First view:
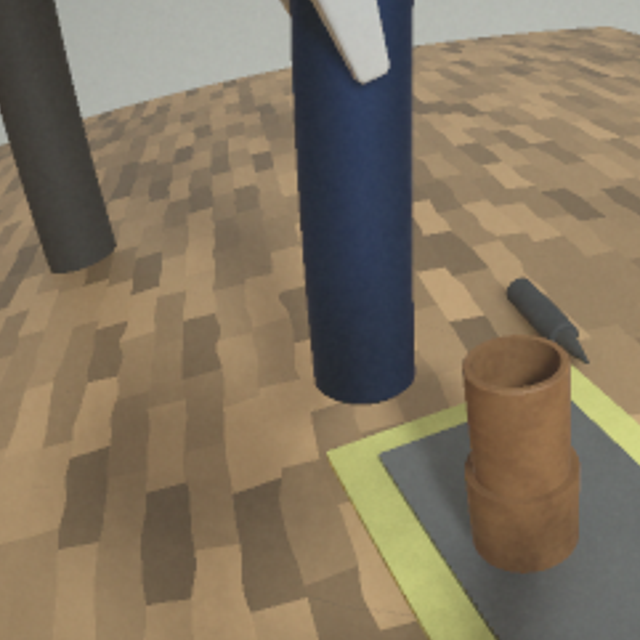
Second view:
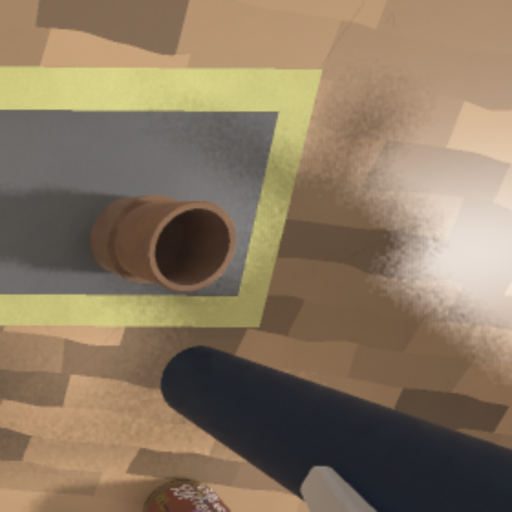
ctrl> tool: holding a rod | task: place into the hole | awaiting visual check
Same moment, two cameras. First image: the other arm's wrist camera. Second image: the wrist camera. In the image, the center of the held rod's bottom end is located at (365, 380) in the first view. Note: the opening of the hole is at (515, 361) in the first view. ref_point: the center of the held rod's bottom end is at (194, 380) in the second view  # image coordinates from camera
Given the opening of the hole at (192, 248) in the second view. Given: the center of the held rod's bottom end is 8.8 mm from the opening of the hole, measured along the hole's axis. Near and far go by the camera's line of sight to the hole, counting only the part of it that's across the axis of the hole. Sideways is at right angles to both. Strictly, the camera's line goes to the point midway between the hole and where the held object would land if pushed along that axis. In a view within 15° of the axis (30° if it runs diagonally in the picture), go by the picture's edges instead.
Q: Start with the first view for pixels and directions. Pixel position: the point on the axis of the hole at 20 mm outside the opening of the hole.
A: (510, 274)
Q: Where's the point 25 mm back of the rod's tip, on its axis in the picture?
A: (357, 254)
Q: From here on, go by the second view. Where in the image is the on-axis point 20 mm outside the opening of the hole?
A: (235, 255)
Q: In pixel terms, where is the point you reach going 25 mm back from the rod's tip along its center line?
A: (252, 409)
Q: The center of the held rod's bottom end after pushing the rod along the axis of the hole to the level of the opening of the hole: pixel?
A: (179, 369)
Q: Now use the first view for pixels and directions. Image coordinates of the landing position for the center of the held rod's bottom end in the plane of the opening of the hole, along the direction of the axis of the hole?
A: (372, 419)
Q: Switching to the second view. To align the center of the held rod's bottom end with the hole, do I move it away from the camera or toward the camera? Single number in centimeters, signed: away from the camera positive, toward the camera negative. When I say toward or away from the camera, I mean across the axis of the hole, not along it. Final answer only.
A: -1.52
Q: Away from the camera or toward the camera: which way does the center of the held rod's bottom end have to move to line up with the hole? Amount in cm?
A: 1.52 cm toward
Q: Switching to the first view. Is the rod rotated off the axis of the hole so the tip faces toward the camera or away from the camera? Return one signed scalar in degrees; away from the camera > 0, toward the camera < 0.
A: -2
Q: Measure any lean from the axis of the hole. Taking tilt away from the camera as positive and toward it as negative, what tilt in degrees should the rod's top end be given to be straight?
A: -2°
